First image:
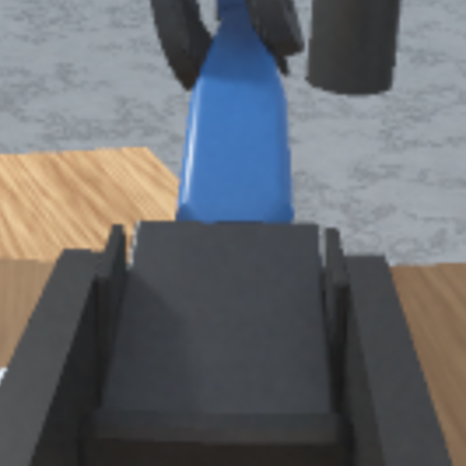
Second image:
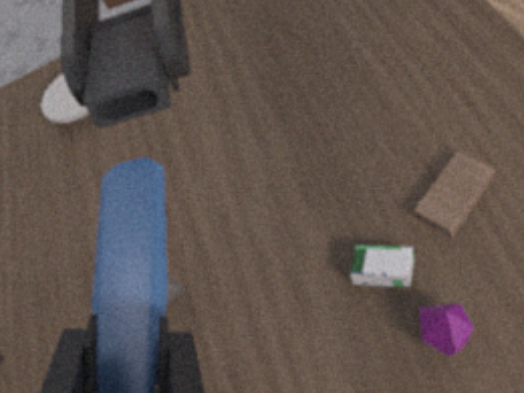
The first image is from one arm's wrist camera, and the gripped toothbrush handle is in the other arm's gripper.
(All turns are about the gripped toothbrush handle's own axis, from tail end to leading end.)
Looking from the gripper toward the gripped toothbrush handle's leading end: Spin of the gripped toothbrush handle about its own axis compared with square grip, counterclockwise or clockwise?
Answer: Counterclockwise

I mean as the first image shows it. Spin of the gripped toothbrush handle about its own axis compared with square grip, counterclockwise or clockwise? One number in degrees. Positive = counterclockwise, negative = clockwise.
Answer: -20

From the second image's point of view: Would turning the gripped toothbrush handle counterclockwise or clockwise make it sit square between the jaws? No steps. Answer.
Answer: Clockwise

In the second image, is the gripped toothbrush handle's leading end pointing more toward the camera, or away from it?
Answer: Away
